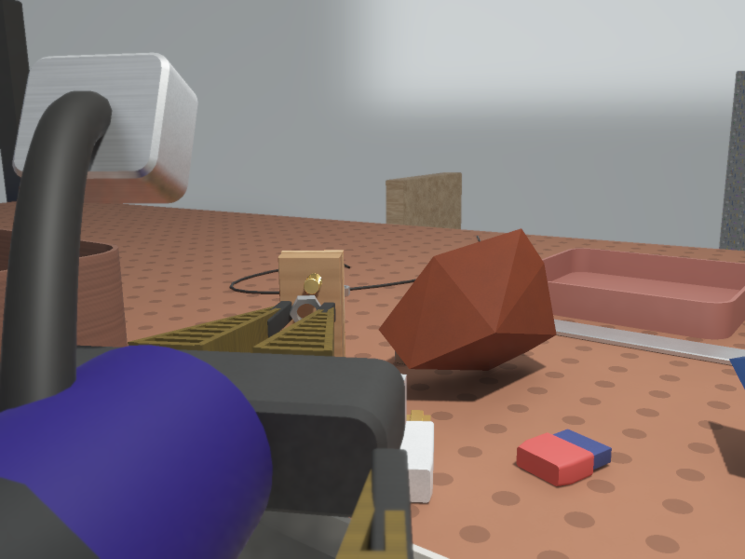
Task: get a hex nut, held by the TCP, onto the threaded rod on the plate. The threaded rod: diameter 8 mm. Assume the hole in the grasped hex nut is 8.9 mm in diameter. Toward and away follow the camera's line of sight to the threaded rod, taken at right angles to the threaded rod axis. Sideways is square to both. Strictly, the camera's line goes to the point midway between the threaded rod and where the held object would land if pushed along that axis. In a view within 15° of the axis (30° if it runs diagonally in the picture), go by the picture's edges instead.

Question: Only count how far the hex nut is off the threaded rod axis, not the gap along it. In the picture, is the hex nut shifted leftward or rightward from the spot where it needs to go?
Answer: It's shifted rightward.
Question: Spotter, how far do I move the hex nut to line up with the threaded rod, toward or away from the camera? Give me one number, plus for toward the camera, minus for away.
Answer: +3.0 mm
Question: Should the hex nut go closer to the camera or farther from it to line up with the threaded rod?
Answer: Closer
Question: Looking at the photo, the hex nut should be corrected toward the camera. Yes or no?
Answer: Yes
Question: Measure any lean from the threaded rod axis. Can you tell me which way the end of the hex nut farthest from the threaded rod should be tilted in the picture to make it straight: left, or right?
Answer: Left
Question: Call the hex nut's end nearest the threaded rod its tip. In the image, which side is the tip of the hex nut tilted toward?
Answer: Left
